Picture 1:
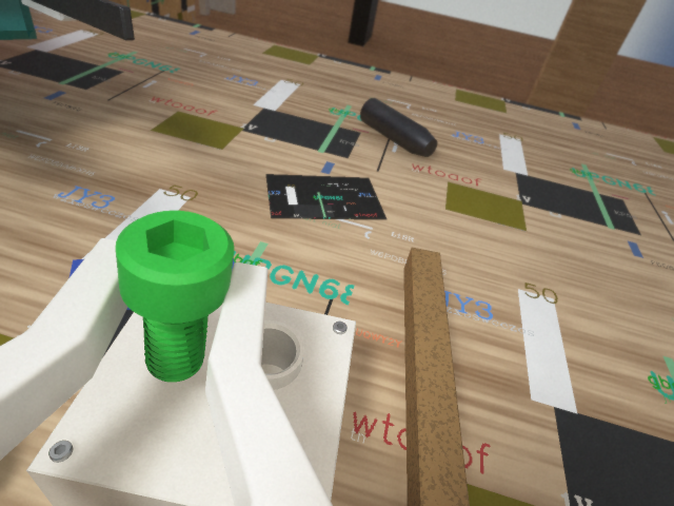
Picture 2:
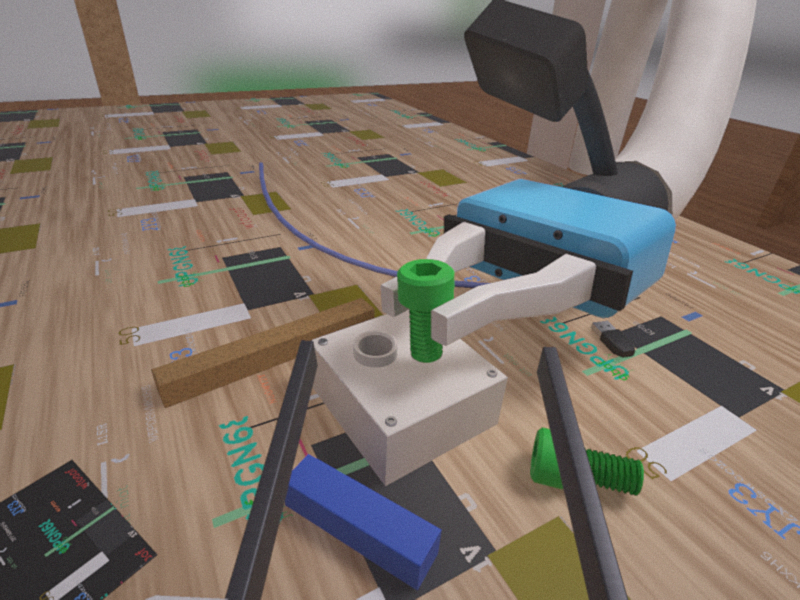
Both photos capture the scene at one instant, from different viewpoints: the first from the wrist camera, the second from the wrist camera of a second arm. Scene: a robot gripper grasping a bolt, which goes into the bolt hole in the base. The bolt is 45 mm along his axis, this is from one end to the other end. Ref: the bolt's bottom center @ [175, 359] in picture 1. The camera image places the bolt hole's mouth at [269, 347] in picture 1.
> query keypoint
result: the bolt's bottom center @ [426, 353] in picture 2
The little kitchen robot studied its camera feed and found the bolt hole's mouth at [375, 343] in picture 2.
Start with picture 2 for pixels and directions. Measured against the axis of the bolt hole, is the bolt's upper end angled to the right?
No
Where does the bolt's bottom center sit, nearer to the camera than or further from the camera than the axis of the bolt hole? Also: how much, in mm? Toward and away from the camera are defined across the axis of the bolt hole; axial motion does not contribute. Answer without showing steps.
Nearer, 11.3 mm
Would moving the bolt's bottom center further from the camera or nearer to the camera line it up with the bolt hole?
Further
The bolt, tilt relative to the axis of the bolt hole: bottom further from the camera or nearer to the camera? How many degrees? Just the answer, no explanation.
Nearer, 3°
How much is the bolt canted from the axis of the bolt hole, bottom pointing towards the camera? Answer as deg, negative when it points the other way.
+3
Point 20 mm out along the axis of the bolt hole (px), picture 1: [272, 305]
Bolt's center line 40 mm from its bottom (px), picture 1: [177, 254]
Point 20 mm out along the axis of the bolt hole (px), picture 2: [376, 310]
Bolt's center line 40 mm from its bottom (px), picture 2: [425, 278]
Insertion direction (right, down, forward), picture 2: [-0.04, 0.84, 0.54]
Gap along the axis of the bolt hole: 4.3 mm
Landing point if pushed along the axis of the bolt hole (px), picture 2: [425, 360]
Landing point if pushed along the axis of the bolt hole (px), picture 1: [176, 368]
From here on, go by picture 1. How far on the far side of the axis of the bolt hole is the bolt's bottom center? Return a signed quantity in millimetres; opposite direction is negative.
-4.4
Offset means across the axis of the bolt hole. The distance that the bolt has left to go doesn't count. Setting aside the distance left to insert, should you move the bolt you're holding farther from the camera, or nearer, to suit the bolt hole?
Farther
